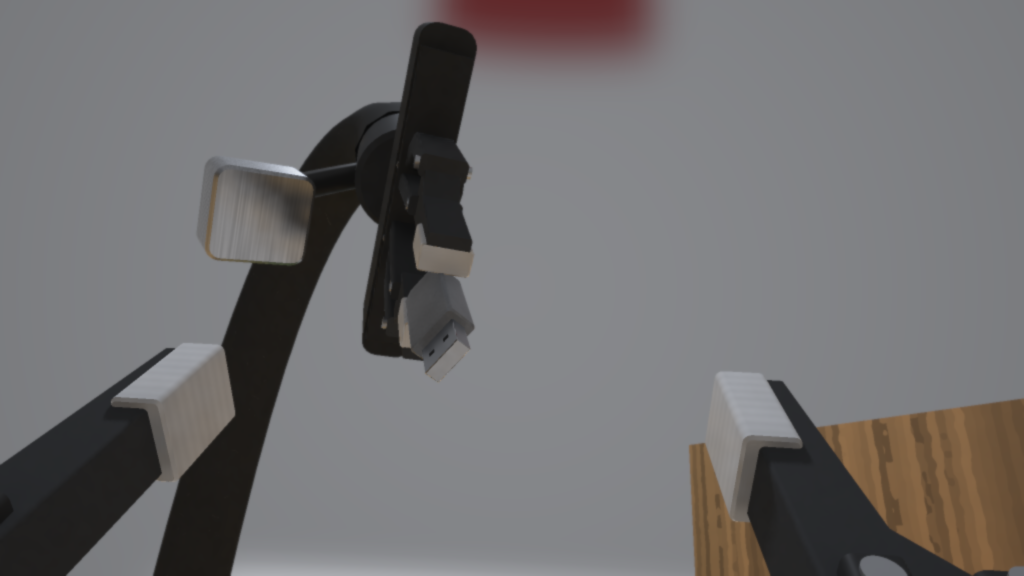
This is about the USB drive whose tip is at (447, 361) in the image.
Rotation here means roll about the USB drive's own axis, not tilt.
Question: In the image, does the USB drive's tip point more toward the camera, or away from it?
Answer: toward
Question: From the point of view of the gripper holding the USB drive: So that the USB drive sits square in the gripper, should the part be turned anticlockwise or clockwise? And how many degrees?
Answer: 29 degrees clockwise
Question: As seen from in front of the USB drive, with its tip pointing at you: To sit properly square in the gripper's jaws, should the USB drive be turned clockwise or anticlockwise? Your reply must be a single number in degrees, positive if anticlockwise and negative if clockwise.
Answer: 29
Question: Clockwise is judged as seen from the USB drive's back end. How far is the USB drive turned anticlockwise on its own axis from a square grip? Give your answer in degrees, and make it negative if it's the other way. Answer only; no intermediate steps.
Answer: 29
